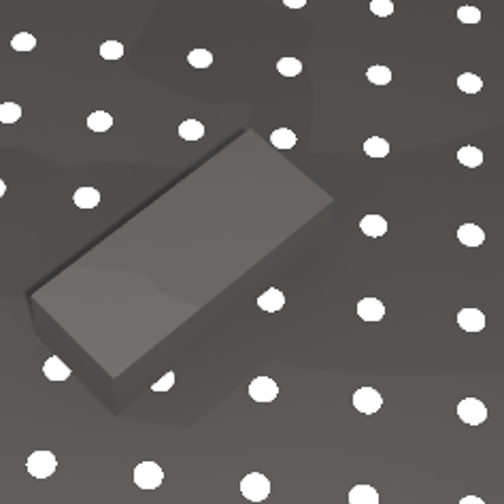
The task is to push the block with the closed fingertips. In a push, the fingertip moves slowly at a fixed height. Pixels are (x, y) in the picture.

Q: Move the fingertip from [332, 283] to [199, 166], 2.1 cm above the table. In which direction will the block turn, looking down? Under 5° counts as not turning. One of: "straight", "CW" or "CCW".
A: CCW
